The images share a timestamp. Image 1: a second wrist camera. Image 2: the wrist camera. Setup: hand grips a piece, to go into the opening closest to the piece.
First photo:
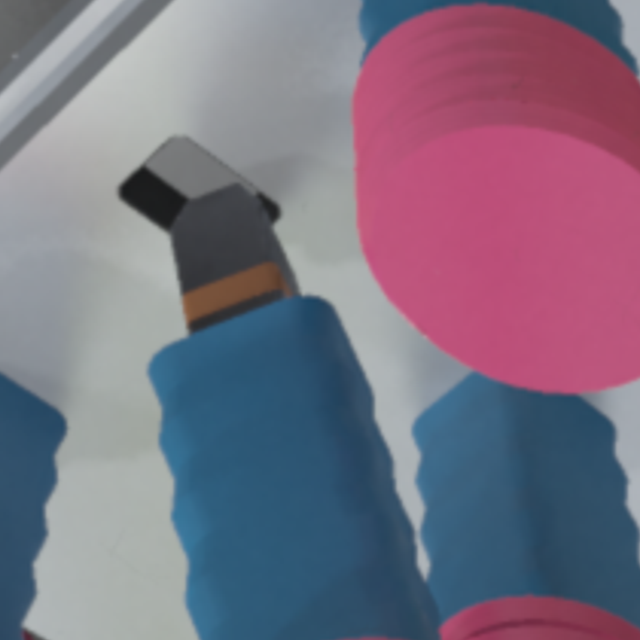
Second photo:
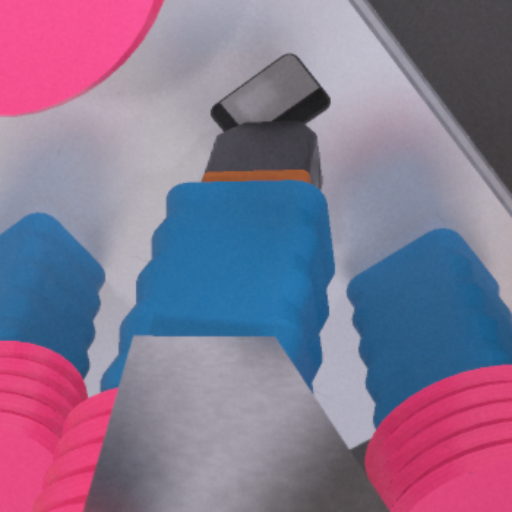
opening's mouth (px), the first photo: [200, 202]
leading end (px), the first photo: [225, 219]
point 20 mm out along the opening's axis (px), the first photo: [185, 348]
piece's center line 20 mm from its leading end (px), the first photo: [266, 395]
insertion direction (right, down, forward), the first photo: [-0.05, -0.45, 0.89]
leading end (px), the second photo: [274, 138]
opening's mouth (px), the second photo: [270, 107]
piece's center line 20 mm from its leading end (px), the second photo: [249, 242]
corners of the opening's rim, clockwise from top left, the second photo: [209, 111], [290, 52], [331, 103], [250, 159]
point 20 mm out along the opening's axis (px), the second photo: [279, 179]
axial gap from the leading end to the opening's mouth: 0.38 cm
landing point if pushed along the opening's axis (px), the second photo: [272, 126]
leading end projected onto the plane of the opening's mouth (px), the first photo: [227, 194]
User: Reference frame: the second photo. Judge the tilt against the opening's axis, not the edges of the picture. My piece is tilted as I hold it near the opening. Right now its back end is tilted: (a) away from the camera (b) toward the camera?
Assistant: a
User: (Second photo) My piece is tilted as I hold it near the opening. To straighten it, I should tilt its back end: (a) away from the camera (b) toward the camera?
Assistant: b
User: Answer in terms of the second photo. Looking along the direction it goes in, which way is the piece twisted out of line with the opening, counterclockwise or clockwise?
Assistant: It's twisted 29° clockwise out of line.
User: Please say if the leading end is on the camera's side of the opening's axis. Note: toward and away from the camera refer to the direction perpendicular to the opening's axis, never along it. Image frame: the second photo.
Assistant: no
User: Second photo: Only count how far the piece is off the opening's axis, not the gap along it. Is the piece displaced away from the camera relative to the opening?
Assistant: Yes
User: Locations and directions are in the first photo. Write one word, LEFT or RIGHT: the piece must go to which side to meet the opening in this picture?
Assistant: LEFT
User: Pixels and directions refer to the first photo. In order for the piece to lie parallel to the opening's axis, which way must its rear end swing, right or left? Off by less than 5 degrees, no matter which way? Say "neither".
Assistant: left
